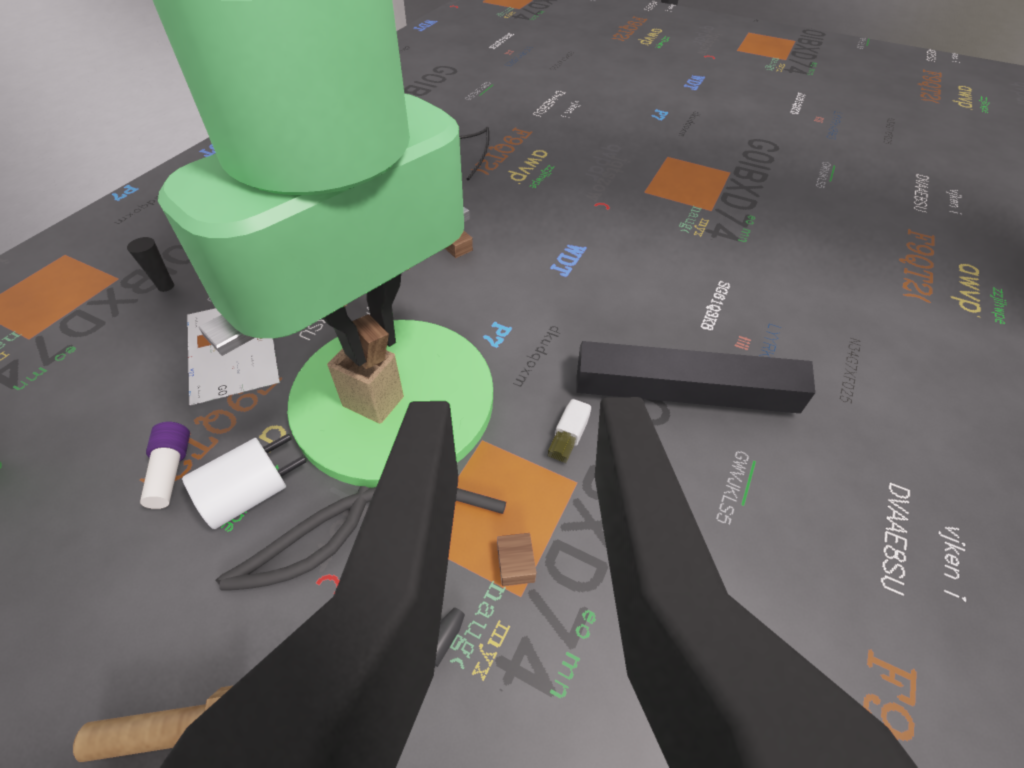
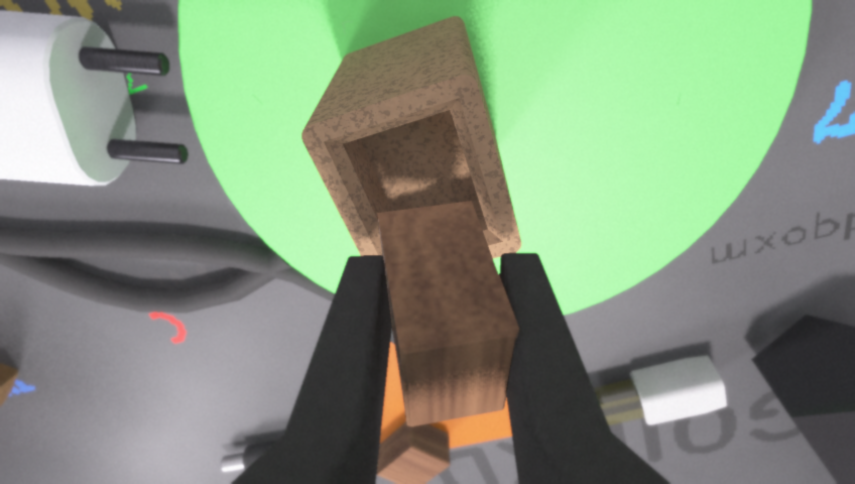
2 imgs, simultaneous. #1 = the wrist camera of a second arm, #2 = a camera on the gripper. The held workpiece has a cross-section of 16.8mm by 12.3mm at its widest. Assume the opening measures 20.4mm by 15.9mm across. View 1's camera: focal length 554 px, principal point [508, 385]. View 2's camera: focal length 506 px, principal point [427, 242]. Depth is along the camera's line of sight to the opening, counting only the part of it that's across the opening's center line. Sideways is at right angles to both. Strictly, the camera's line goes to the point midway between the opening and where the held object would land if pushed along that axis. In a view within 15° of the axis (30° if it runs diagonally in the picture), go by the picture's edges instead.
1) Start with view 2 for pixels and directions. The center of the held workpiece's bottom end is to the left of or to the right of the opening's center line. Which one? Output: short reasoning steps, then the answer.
Leading end at [425, 249], opening at [418, 194]
Gap along the axis ≈ 6.9 mm
Pushed straight in, it lands at [426, 223]
Its miss has a component of 8.8 px right
Scale that way ≈ 6.68 px/mm
Offset = 8.8 / 6.68 = 1.3 mm
Answer: right
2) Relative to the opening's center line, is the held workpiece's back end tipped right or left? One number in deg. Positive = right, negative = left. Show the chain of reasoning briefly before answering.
Leading end at [425, 249]
20 mm back along its center line: [456, 373]
If it were straight, that would be at [422, 356]
The difference has a component of 35.2 px right
At about 8.98 px/mm, that's 35.2 / 8.98 = 3.9 mm
Its back end leans asin(3.9 / 20) = 11° that way, so its leading end points left
Answer: +11
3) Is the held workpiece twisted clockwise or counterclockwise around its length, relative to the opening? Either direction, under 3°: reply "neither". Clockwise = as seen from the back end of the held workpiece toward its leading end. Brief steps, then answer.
Across its leading end, its midline runs from [385, 255] to [464, 244]
Matched to the opening, that would run from [388, 263] to [463, 236]
So it's rolled about 17° clockwise
Answer: clockwise
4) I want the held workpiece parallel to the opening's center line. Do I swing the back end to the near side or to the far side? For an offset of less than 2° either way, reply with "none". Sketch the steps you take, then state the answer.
Leading end at [425, 249]
20 mm back along its center line: [456, 373]
If it were straight, that would be at [422, 356]
The difference has a component of 19.5 px to the far side
At about 6.15 px/mm, that's 19.5 / 6.15 = 3.2 mm
Its back end leans asin(3.2 / 20) = 9° that way, so its leading end points to the near side
Answer: near side
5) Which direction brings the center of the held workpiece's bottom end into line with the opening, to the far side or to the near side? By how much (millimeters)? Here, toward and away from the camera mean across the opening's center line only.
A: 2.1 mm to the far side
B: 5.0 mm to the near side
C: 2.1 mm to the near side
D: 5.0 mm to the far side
B
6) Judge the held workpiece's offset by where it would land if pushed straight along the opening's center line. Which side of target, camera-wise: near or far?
Far.
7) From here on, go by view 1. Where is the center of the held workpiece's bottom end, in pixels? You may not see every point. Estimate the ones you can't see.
[365, 355]
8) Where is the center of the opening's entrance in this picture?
[361, 359]
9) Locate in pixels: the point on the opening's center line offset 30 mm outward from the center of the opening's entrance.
[350, 320]
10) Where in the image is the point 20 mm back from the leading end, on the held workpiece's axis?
[368, 329]
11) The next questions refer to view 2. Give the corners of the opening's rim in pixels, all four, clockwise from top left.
[340, 149], [450, 114], [489, 235], [392, 261]
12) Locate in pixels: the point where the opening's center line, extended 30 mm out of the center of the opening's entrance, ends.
[410, 345]
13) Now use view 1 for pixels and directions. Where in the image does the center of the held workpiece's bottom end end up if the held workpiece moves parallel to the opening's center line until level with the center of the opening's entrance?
[368, 363]
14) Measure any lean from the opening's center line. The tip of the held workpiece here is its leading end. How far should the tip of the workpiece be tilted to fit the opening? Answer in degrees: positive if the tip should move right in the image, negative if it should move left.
+14°
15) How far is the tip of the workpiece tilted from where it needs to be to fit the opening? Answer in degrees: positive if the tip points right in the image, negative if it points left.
-14°
